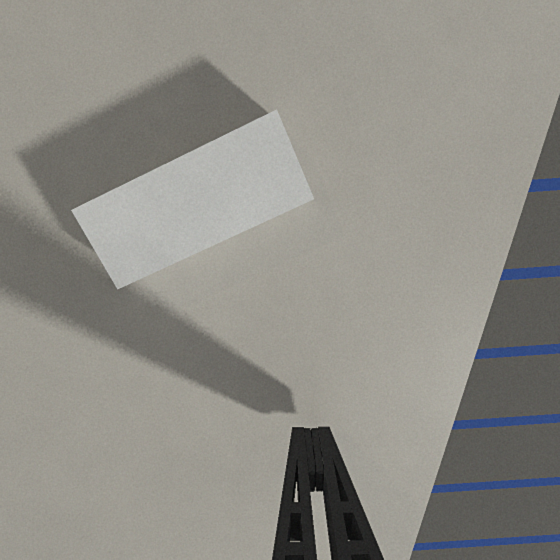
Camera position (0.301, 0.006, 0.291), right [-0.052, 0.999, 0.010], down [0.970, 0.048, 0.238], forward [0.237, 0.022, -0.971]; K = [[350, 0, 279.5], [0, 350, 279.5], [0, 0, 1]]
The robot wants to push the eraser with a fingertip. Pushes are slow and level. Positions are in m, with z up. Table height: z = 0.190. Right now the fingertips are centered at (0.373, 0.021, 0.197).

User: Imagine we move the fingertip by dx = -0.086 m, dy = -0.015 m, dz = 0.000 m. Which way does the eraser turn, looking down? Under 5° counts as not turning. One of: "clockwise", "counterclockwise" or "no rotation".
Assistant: counterclockwise

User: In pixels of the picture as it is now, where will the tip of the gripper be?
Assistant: (277, 138)

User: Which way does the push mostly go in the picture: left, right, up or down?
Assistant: up

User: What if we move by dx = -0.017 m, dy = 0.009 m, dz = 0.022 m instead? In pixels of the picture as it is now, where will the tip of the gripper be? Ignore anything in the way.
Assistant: (360, 440)
